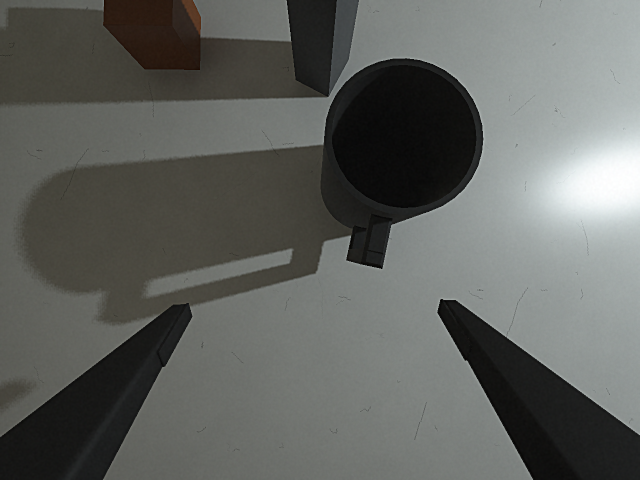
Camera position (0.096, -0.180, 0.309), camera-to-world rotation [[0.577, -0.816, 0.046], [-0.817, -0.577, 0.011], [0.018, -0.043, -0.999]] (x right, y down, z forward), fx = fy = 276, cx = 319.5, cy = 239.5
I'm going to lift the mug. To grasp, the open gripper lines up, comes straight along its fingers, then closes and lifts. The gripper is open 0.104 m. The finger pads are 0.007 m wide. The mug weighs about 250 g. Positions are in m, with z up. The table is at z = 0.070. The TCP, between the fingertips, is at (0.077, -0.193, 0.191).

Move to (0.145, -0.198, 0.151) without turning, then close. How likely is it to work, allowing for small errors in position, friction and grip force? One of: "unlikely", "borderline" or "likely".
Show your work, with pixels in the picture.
Open fingertips: (300, 201) and (479, 200)
Their height above the table: 0.081 m
Way in: clear.
The fingers overlap it by 0.025 m from their tips.
Width at the pads: 0.058 m
Once gripped, the pads press on it head-on.
Weight: about 250 g
Center of mass: (375, 178)
The pads can hold that.
Answer: likely

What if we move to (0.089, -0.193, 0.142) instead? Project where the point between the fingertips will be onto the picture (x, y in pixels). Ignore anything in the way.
(326, 275)

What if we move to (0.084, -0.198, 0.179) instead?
(333, 296)

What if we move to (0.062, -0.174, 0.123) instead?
(278, 288)

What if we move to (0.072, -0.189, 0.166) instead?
(302, 302)

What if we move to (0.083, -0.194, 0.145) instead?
(322, 284)

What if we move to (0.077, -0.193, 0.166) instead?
(314, 296)
